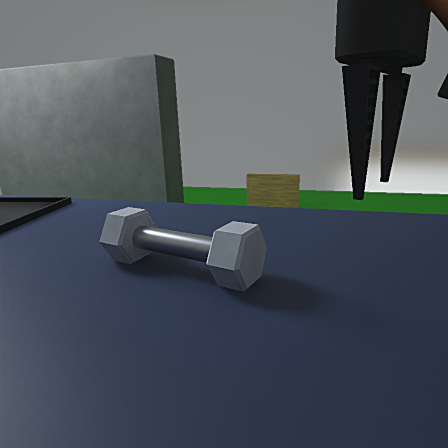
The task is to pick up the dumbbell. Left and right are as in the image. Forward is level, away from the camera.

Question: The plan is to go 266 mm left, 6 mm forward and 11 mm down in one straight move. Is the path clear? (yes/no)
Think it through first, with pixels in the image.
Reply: Path of the gripper's tip: (372, 189) to (105, 208)
Height above the table: 68 mm to 57 mm
Nothing is in the way.
Answer: yes
